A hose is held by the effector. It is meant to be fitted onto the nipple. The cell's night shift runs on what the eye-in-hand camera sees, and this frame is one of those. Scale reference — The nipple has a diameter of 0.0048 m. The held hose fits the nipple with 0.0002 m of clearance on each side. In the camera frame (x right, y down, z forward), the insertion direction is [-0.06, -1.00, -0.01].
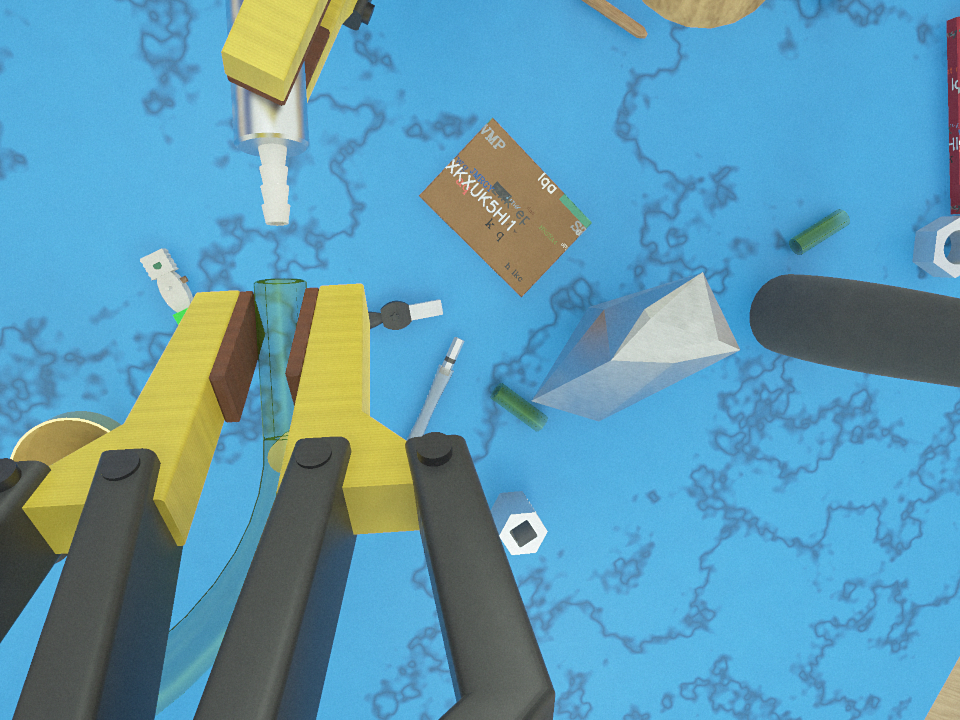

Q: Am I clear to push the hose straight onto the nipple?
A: Yes. It's lined up and straight, so guide it straight on.
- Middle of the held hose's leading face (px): [280, 281]
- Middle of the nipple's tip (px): [277, 223]
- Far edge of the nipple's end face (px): [277, 225]
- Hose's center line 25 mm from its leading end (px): [288, 423]
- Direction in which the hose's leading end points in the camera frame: [-0.06, -1.00, -0.01]
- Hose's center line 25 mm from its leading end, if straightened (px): [289, 423]
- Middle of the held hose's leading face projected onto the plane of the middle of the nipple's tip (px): [276, 223]
